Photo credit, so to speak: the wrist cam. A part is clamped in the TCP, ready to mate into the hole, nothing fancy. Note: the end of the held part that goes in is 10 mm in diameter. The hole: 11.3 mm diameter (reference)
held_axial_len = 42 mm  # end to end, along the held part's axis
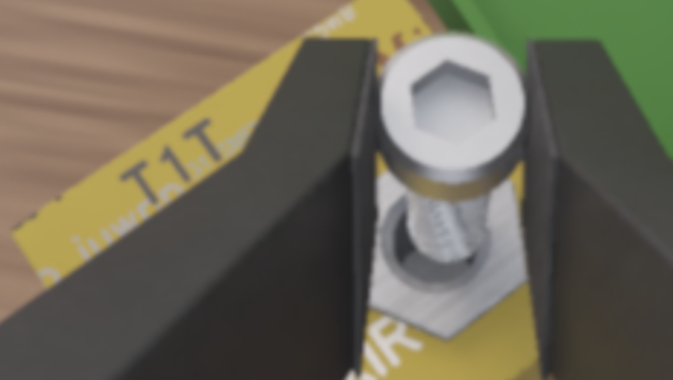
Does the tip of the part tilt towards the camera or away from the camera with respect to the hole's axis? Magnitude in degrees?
0 degrees

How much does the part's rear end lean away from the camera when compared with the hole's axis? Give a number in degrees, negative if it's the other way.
0

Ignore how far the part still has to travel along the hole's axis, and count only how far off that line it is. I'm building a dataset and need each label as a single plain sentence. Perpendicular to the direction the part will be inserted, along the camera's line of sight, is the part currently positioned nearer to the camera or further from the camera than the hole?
It is positioned further from the camera.

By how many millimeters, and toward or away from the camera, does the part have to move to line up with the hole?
1.0 mm toward the camera.

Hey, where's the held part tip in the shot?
x=447, y=224

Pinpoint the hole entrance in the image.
x=435, y=237

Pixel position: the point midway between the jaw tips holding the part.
x=450, y=132

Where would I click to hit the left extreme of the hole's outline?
x=391, y=236

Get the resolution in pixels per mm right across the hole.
7.8

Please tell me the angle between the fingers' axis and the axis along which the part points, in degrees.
43 degrees

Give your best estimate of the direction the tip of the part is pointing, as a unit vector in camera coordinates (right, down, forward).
[0.00, 0.39, 0.92]

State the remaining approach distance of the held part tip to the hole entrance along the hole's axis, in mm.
2.5 mm

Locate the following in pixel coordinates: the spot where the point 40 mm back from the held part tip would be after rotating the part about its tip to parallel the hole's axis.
x=452, y=109
